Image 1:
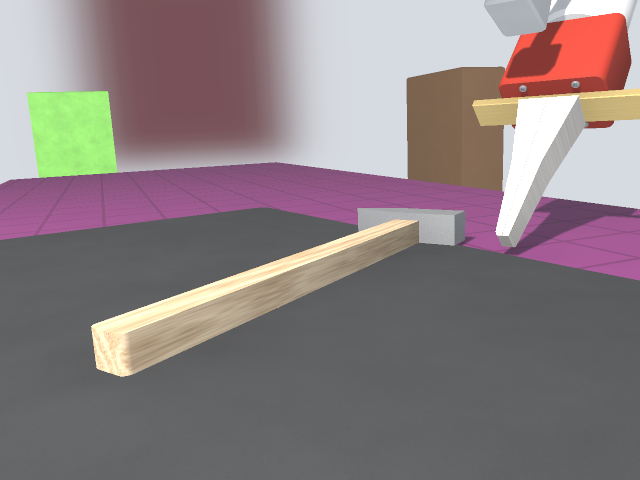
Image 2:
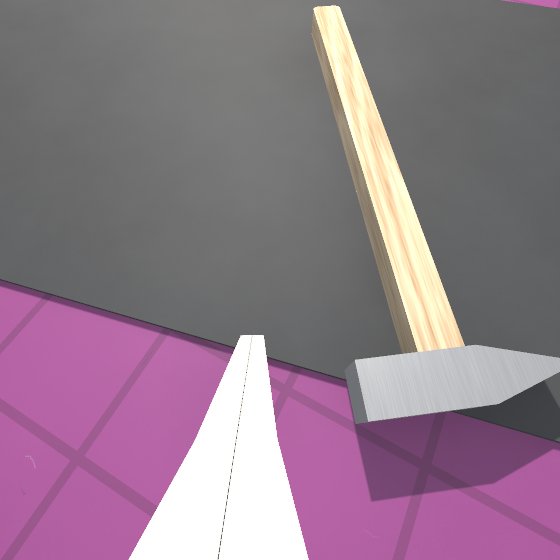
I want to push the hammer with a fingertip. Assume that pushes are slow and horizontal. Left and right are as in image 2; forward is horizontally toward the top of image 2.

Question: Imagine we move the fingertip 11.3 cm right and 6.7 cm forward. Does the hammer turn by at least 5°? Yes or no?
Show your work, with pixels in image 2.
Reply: The push goes from (253, 349) to (491, 213).
In image 2, it goes mostly right.
The center of mass is at (421, 327).
The push's line passes above the center of mass.
Pushing right, above the center of mass, turns it clockwise.
Answer: Yes

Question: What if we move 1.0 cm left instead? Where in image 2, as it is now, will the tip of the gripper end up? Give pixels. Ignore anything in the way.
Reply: (228, 348)
